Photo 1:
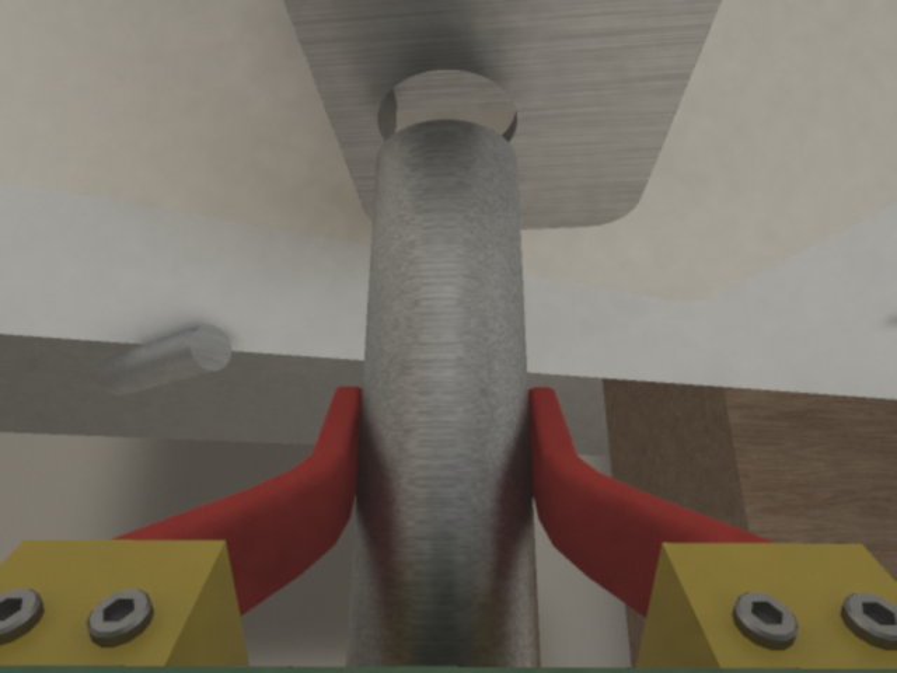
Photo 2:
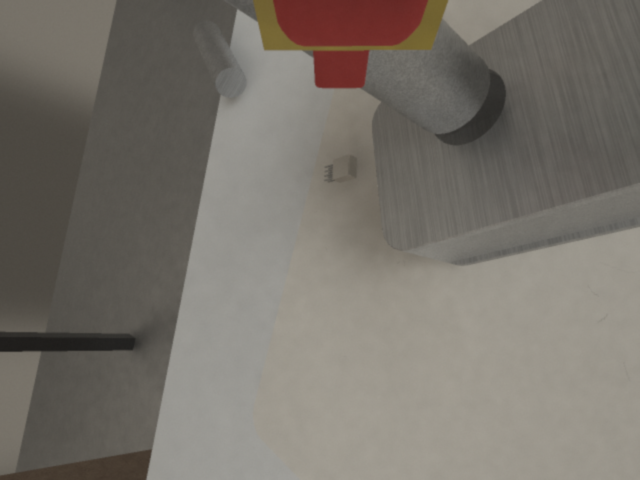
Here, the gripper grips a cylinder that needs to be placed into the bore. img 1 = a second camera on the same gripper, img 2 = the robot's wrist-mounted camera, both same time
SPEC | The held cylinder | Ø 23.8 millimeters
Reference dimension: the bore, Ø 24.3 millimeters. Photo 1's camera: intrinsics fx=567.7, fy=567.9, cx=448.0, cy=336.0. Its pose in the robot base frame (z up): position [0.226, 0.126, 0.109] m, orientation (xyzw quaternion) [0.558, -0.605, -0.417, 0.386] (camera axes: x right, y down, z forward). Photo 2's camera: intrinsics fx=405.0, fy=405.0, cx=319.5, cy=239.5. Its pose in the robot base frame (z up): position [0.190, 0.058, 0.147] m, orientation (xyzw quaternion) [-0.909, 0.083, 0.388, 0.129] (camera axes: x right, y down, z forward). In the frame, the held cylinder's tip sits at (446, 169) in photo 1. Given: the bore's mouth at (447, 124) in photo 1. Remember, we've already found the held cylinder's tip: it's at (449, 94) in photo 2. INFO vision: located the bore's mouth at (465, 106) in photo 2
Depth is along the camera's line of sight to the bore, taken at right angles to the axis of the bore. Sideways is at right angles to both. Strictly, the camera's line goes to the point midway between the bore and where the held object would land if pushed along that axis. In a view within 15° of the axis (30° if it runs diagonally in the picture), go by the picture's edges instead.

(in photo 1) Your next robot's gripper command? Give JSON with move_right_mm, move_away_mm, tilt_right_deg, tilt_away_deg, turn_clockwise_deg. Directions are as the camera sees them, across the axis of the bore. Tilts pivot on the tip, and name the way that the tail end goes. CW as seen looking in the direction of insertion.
{"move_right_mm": 0.1, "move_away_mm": -0.1, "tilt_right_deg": 0, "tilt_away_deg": 0, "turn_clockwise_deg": 0}
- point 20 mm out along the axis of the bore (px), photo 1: (447, 224)
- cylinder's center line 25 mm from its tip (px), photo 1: (445, 305)
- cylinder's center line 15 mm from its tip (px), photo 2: (420, 70)
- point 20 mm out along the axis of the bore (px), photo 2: (430, 78)
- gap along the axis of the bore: 9.2 mm
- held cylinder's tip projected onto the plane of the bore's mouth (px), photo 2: (465, 106)
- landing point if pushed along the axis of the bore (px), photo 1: (446, 125)
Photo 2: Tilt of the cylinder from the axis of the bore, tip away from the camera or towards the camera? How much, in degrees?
0°
